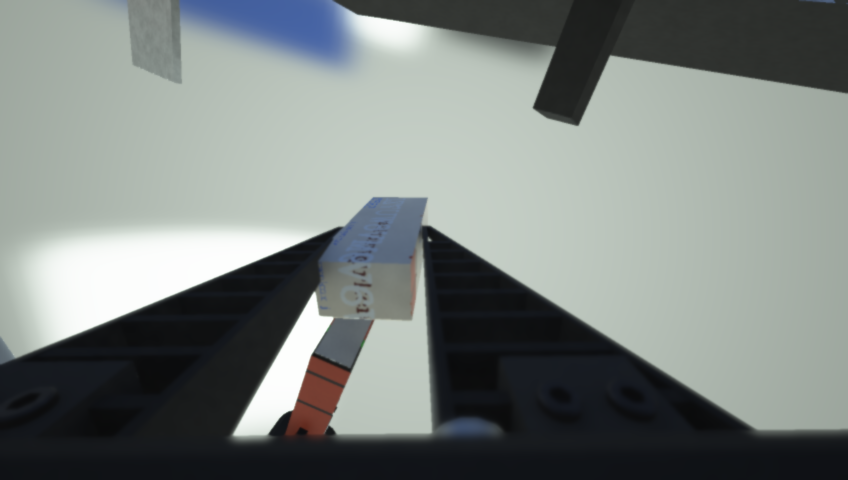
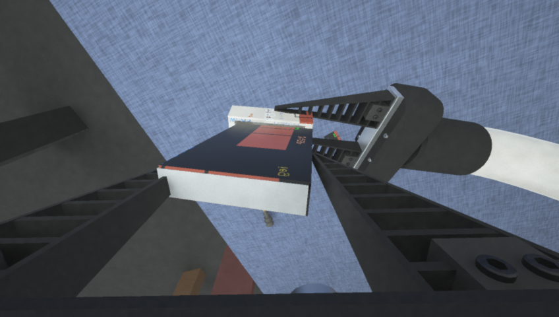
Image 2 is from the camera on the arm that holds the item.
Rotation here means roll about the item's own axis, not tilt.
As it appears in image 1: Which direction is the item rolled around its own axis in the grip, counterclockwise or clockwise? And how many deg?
Counterclockwise, 4 deg
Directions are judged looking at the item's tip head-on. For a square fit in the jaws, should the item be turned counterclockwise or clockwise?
Clockwise
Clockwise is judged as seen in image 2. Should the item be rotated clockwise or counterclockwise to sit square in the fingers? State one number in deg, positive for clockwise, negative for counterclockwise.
-4
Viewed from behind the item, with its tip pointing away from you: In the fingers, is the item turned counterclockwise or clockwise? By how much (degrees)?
Clockwise, 4 deg
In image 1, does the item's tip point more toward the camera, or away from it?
Toward
